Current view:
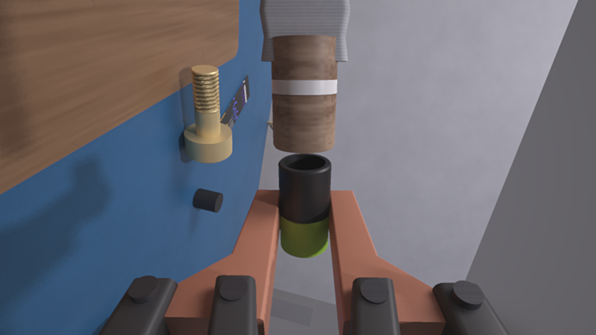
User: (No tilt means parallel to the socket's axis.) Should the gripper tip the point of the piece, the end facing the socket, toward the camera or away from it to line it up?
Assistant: Away from it
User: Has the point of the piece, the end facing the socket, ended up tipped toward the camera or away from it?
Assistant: Toward the camera
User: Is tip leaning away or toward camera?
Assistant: toward
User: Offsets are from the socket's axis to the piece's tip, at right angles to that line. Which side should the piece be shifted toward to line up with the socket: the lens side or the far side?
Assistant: the far side
